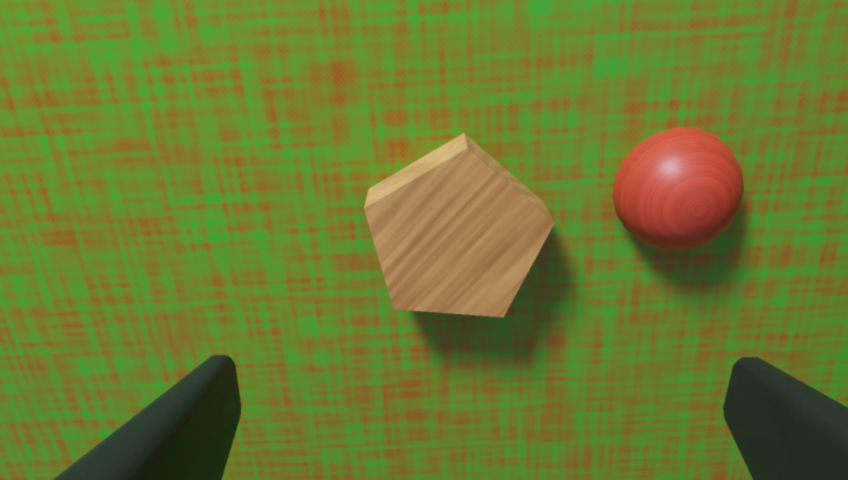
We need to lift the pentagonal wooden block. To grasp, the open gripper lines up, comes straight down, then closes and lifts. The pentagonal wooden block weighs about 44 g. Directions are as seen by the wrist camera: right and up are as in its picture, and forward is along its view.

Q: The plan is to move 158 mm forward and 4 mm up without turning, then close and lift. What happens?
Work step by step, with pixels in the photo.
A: Open fingertips: (348, 289) and (549, 290)
Their height above the table: 4 mm
Way in: clear.
The fingers overlap it by 18 mm from their tips.
Width at the pads: 50 mm
Once gripped, the pads press on it about 20° from head-on.
Weight: about 44 g
Center of mass: (455, 232), 28 mm horizontally from the middle of where it's gripped
The pads can hold that.
Answer: It's held firmly, and lifts cleanly.

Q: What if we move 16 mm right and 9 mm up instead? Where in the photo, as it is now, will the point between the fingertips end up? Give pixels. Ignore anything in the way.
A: (576, 332)
